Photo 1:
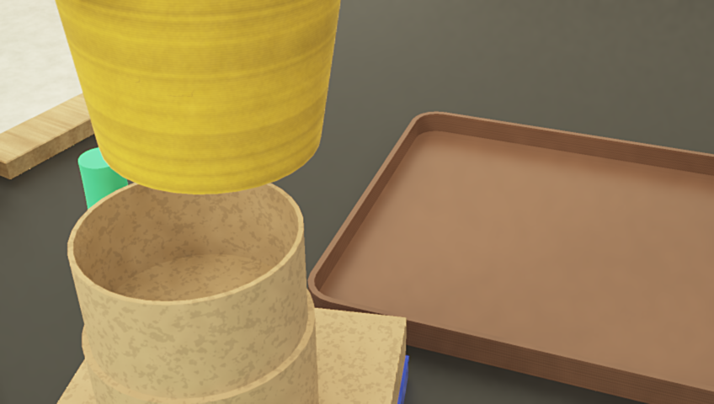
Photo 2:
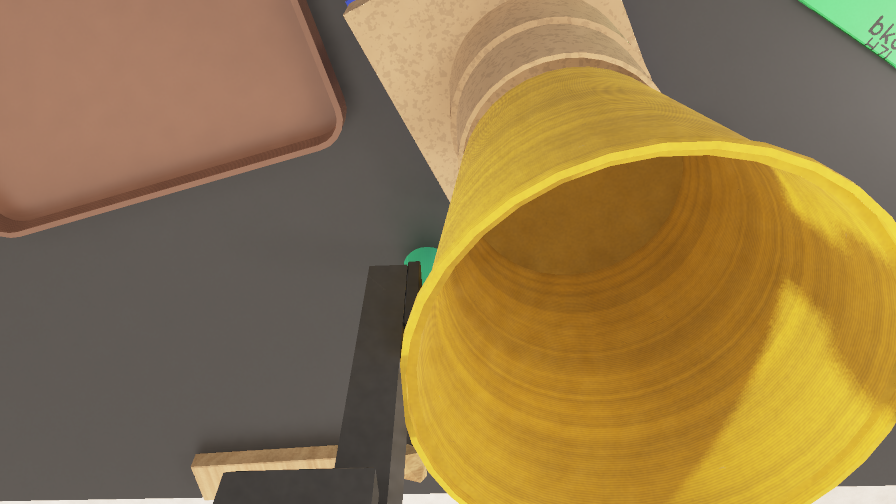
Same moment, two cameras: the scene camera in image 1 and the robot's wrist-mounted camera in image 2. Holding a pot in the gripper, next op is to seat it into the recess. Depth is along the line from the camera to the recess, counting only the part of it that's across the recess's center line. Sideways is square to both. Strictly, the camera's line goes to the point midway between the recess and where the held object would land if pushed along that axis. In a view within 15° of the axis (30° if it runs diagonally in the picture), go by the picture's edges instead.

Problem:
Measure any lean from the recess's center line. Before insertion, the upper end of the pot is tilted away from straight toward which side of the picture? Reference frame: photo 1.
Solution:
Right
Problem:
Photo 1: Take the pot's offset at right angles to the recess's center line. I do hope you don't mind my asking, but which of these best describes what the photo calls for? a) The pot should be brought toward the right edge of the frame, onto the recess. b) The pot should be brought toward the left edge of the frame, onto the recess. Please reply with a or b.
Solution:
b
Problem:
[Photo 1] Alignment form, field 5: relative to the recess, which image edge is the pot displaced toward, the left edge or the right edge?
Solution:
Right edge
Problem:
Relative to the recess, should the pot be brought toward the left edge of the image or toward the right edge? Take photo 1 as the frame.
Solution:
It should be brought toward the left edge.
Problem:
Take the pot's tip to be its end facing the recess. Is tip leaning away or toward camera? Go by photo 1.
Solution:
away
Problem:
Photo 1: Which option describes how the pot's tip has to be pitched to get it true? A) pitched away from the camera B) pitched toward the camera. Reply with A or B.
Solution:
B
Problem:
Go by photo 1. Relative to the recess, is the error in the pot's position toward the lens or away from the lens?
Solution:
Toward the lens
